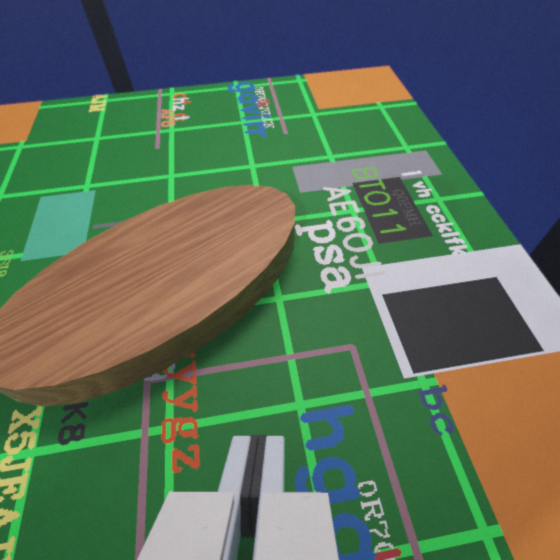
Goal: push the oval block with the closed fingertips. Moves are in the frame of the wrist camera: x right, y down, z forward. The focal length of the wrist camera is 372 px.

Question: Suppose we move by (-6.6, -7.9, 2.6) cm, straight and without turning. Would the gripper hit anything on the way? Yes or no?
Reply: No

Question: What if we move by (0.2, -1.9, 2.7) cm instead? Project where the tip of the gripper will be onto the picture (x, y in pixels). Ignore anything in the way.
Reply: (267, 375)

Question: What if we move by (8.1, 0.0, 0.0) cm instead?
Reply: (495, 450)

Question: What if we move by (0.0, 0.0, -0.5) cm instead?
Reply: (258, 457)
